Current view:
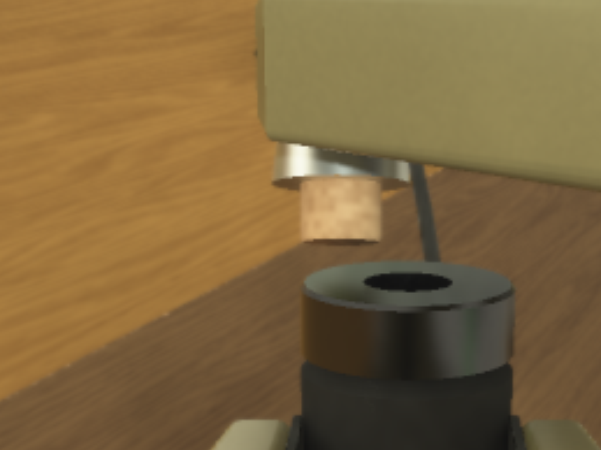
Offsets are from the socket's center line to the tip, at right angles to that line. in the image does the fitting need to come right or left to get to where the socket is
right

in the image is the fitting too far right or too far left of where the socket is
too far left

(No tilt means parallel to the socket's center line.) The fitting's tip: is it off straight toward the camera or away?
Toward, by 16°.

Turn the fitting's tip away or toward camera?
away

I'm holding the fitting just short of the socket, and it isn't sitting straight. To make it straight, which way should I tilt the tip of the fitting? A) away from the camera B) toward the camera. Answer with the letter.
A

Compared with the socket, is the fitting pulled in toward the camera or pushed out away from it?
Pushed out

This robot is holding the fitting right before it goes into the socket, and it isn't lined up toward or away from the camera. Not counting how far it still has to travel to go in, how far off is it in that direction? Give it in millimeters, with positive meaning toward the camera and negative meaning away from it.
-3.4 mm
